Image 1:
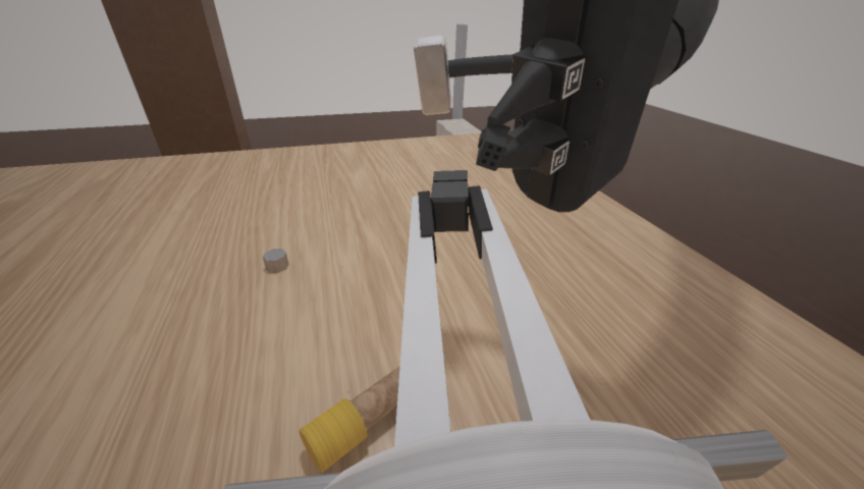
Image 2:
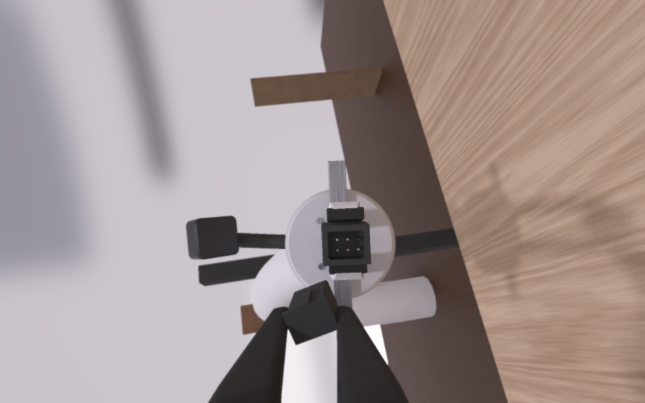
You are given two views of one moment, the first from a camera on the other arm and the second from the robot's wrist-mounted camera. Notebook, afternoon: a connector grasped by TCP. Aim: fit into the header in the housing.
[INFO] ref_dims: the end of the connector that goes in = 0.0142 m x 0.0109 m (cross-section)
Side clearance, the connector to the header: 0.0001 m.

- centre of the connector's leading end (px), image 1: [491, 156]
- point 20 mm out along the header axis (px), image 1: [452, 166]
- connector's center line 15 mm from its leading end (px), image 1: [493, 141]
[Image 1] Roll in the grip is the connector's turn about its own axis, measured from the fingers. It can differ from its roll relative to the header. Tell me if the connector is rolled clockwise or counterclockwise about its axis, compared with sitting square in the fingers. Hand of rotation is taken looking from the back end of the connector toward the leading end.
counterclockwise
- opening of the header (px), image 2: [346, 245]
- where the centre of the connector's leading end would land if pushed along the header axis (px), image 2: [316, 294]
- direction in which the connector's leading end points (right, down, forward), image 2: [0.06, -0.13, 0.99]
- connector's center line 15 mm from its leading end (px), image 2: [311, 316]
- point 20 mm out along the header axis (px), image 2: [348, 252]
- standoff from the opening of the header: 5.6 mm
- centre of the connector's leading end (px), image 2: [315, 298]
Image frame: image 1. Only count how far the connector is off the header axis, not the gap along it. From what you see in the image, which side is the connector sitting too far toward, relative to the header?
The right
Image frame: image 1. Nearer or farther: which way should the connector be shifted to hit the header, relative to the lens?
Farther
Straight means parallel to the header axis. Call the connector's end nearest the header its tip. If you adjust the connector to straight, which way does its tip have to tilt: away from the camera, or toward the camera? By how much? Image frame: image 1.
Toward the camera, 2.8 degrees
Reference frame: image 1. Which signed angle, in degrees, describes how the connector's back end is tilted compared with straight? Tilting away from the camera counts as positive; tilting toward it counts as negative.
-2.8°
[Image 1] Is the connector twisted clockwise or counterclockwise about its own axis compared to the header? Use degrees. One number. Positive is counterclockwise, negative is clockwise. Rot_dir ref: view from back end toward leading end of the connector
20.5
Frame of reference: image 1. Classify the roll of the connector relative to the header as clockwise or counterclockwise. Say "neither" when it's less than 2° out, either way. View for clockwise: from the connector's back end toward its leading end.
counterclockwise
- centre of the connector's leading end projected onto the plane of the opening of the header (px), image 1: [491, 162]
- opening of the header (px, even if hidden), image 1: [451, 187]
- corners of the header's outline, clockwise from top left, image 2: [327, 231], [363, 230], [365, 258], [328, 260]
